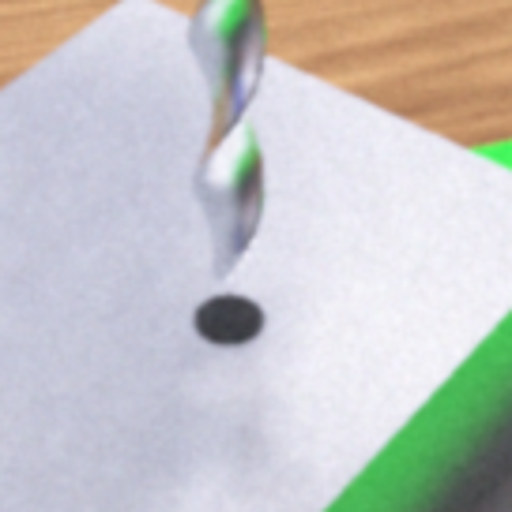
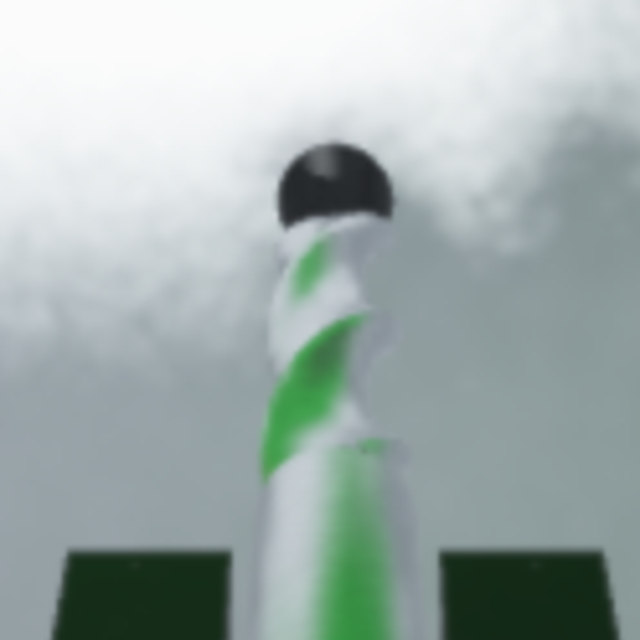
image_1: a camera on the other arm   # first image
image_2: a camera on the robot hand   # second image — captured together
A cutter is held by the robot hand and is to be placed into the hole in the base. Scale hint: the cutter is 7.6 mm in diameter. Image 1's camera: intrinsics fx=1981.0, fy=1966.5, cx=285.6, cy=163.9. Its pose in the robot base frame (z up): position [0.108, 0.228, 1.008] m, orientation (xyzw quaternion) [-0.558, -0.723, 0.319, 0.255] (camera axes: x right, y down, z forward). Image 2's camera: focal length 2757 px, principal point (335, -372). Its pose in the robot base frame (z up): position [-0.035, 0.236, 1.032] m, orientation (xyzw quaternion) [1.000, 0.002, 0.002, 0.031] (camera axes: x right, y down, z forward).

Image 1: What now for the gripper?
It's lined up and straight, so push it straight in.
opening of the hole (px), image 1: (229, 319)
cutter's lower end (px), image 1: (228, 257)
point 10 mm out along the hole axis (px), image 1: (228, 253)
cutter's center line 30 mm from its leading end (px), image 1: (226, 30)
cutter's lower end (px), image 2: (335, 241)
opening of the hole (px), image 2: (334, 200)
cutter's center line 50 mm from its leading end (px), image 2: (335, 562)
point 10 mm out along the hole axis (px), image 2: (335, 243)
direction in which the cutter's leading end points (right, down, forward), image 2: [0.00, -0.06, 1.00]
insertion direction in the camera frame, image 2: [0.00, -0.06, 1.00]
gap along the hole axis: 9.5 mm
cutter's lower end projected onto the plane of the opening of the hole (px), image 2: (334, 200)
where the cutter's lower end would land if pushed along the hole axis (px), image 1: (229, 319)
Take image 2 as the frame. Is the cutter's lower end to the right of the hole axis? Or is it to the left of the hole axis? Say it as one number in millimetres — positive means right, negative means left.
0.0
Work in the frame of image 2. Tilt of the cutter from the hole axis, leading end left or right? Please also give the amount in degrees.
0°
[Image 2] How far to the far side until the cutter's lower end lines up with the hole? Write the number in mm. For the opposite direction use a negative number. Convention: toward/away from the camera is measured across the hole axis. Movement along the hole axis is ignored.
0.0
